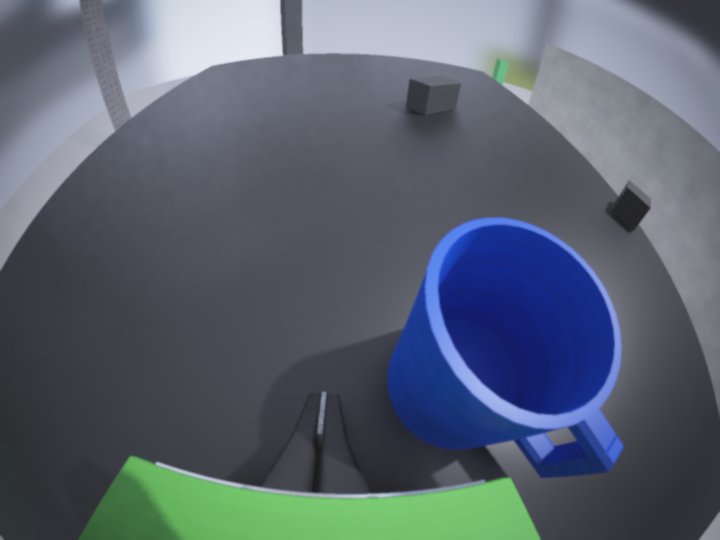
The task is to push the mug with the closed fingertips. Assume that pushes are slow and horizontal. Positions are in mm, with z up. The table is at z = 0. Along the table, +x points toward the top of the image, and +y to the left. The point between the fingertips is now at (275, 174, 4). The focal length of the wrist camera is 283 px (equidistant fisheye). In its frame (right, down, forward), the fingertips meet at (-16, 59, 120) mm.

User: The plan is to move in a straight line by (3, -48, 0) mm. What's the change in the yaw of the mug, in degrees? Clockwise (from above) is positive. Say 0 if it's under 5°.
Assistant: 0

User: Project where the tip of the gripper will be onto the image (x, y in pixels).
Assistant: (425, 391)

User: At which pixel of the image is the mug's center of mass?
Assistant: (492, 368)

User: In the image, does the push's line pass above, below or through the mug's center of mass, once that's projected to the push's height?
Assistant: Through it
